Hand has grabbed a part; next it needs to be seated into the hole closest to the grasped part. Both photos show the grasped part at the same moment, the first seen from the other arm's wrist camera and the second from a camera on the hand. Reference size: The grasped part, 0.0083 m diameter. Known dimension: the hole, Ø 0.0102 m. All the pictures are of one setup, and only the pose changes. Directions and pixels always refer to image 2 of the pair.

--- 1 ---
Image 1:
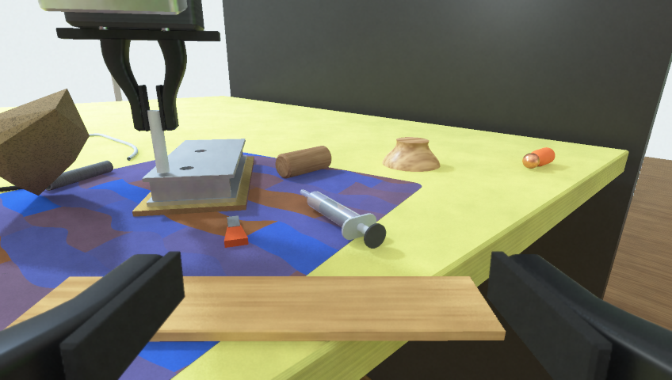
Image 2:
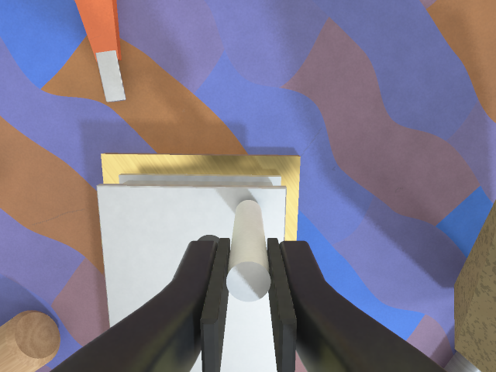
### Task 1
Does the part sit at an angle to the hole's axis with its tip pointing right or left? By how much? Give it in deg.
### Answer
0 degrees
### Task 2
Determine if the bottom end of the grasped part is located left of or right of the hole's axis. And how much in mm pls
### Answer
right, 10 mm

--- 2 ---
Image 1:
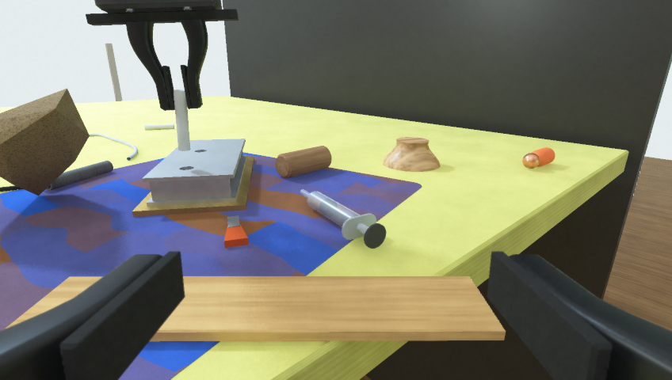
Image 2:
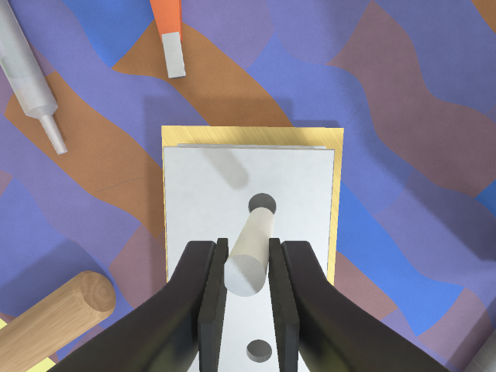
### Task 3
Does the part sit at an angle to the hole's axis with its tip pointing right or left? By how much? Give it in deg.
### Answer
right, 3 degrees
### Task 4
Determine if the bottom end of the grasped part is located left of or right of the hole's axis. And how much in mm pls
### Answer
0 mm

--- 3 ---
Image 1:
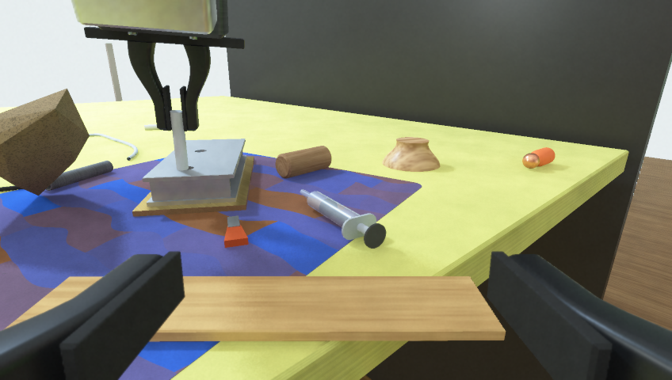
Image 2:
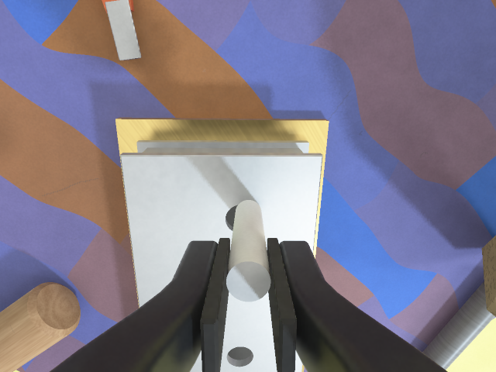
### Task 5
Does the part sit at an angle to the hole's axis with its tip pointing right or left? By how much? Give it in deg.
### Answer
right, 3 degrees
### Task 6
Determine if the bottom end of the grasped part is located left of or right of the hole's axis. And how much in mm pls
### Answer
right, 3 mm

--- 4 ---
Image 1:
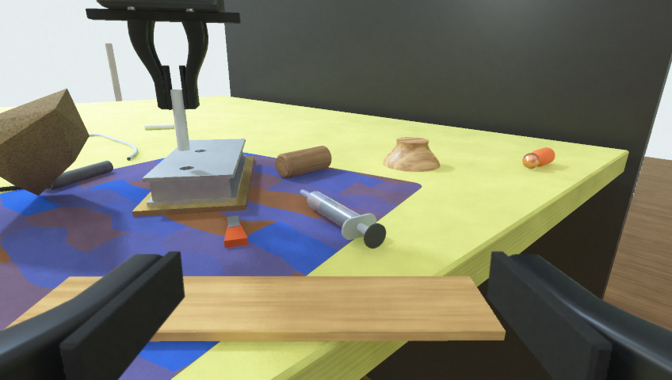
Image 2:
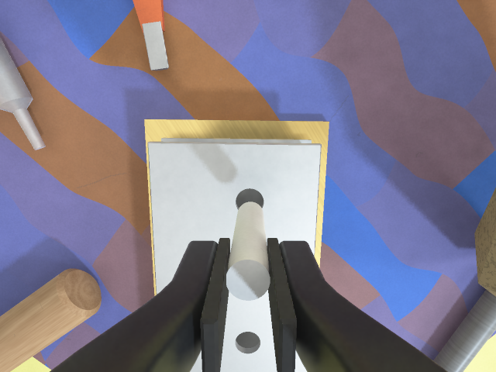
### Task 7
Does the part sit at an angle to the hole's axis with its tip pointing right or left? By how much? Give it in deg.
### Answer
right, 1 degree
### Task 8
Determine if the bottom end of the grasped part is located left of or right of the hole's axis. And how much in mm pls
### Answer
0 mm

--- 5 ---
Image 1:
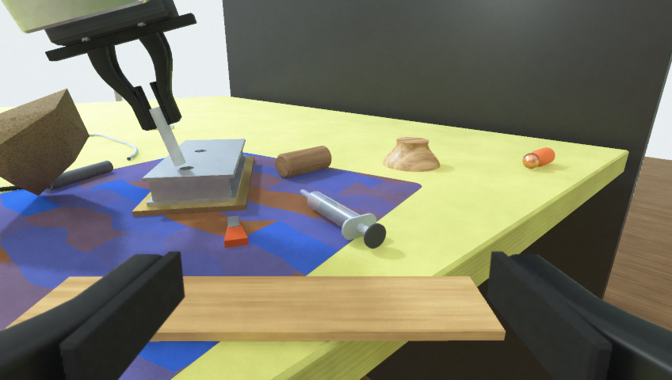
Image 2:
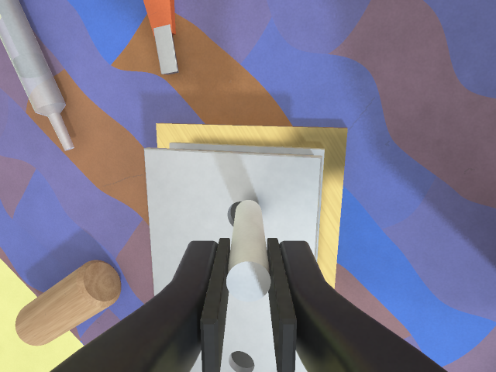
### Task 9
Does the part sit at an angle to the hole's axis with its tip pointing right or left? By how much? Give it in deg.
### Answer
left, 15 degrees
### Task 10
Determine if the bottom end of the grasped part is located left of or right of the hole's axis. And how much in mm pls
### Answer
right, 3 mm

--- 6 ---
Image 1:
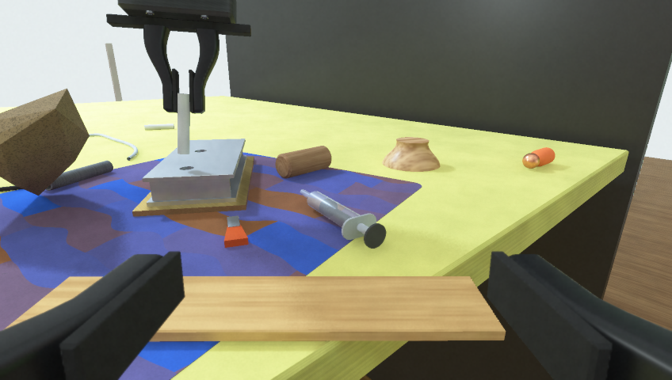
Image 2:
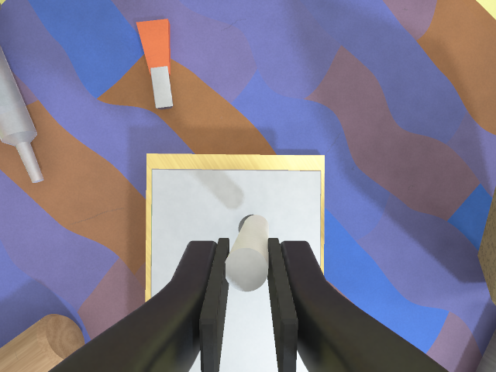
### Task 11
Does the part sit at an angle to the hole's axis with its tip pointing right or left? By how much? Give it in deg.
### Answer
right, 7 degrees
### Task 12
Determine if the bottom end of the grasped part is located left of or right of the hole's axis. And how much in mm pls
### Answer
0 mm
